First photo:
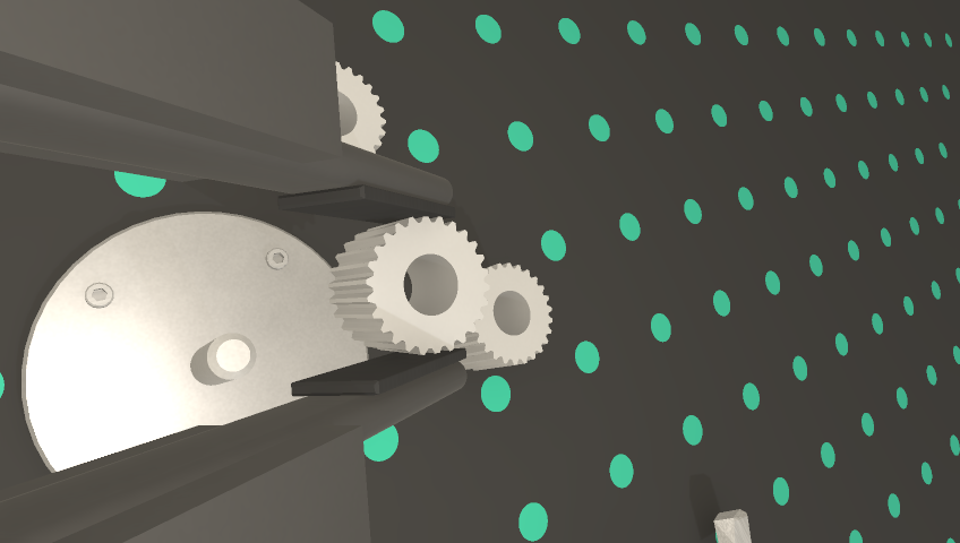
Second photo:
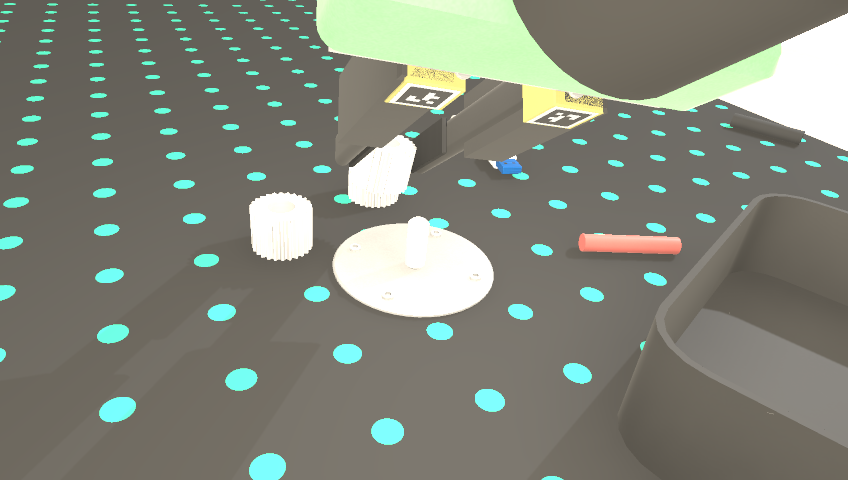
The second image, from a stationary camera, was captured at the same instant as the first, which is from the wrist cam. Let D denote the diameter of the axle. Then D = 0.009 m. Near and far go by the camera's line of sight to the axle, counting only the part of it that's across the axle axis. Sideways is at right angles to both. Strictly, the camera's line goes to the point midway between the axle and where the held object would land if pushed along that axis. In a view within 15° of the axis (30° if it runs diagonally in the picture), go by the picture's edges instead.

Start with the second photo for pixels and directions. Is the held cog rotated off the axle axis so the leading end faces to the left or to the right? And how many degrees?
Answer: 8 degrees left
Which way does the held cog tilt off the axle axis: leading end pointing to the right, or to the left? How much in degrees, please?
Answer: 8 degrees left
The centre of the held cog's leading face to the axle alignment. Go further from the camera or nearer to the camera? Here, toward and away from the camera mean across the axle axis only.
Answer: Nearer
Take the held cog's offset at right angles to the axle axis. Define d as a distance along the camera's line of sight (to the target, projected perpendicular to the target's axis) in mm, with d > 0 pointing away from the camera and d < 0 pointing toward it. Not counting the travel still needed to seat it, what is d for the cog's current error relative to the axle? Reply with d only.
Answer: 28
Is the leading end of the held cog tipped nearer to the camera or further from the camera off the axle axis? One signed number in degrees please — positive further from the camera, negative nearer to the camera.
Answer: -2
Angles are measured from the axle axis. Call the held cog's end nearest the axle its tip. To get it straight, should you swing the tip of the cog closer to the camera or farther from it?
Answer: farther
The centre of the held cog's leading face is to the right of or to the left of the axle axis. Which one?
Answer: Left
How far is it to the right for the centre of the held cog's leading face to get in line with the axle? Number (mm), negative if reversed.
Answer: +19
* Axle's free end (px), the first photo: (233, 355)
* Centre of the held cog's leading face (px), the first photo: (387, 288)
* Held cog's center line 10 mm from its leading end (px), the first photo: (408, 286)
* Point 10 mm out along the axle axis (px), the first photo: (245, 350)
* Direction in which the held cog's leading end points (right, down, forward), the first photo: [-0.55, 0.05, 0.83]
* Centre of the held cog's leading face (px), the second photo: (377, 181)
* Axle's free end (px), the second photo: (419, 220)
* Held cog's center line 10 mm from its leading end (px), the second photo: (382, 161)
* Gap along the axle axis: 3 mm
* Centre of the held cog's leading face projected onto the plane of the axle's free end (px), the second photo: (377, 186)
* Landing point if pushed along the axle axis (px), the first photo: (383, 290)
